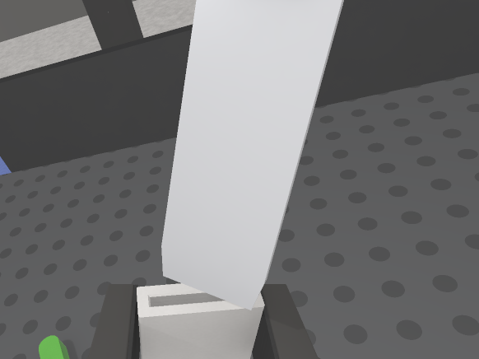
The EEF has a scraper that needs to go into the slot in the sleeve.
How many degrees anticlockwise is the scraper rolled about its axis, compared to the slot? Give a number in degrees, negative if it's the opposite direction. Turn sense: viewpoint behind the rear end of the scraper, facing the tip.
-35

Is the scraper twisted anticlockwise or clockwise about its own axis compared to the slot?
Clockwise

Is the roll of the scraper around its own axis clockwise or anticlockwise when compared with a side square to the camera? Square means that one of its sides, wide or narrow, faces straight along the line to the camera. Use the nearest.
Clockwise

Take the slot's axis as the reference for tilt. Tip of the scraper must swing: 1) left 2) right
2

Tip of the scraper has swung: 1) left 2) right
1

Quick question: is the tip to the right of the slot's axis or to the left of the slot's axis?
Right

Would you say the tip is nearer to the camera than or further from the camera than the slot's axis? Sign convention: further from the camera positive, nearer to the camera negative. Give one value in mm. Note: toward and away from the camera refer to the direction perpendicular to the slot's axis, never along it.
-5.8

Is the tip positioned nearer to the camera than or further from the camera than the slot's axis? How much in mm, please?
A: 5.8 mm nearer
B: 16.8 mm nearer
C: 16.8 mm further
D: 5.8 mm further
A

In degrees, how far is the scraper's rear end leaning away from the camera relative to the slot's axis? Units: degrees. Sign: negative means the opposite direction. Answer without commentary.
18
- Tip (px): [206, 291]
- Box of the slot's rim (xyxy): [149, 288, 249, 305]
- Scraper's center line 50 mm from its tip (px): [252, 62]
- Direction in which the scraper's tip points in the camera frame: [-0.13, 0.90, 0.42]
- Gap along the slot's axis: 9.6 mm
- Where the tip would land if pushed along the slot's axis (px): [203, 315]
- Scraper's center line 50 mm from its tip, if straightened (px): [229, 81]
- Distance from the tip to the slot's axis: 6.0 mm
